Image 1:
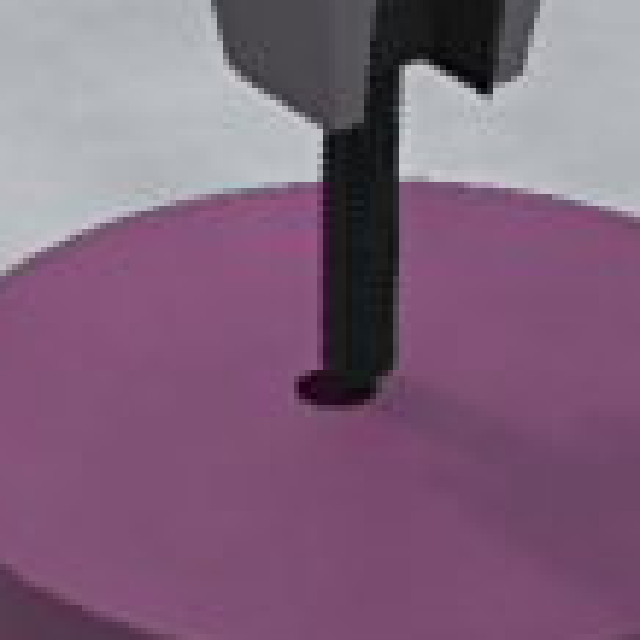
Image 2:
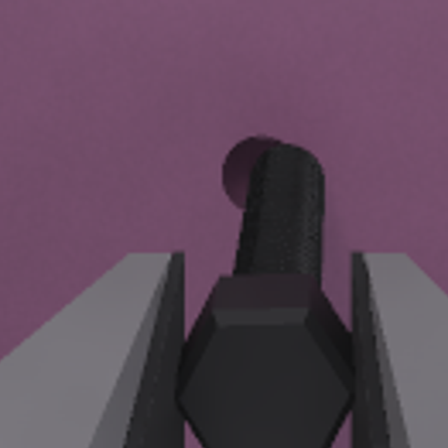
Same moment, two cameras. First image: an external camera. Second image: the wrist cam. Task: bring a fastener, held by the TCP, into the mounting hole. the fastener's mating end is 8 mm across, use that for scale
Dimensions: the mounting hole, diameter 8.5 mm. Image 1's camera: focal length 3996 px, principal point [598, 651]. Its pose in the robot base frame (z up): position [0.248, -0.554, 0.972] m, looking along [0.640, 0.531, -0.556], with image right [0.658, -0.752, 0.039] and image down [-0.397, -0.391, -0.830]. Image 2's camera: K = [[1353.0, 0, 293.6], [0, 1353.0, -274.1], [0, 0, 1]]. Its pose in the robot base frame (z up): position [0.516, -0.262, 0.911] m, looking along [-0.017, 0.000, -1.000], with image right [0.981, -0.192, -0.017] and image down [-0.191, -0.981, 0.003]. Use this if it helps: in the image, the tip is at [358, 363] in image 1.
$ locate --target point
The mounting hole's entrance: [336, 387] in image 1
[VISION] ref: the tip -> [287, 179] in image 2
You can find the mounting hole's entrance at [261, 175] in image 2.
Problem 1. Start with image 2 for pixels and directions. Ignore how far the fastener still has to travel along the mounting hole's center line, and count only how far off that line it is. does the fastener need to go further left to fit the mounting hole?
yes
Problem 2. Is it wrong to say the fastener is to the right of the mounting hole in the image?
No
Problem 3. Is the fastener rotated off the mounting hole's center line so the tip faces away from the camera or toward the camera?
toward
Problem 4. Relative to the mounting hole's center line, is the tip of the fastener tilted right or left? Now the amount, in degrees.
right, 1°
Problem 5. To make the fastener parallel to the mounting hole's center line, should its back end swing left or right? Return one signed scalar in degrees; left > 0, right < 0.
-1
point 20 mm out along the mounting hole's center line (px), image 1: [336, 212]
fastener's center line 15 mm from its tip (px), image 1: [359, 235]
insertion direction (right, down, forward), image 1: [-0.04, 0.83, 0.56]
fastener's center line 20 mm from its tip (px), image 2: [278, 261]
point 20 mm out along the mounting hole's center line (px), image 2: [252, 248]
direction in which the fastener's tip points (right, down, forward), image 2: [0.03, -0.04, 1.00]
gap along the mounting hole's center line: 1.8 mm
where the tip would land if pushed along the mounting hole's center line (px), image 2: [287, 173]
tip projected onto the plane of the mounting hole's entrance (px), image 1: [358, 379]
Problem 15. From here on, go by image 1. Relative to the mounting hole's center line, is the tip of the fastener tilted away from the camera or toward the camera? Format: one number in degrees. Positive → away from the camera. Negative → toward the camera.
2
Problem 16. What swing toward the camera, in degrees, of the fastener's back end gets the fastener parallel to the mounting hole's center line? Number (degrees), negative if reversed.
-2
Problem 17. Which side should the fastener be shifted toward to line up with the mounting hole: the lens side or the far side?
the lens side
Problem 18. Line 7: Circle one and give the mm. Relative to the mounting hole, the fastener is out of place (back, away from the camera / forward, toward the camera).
Back, away from the camera, 1.8 mm
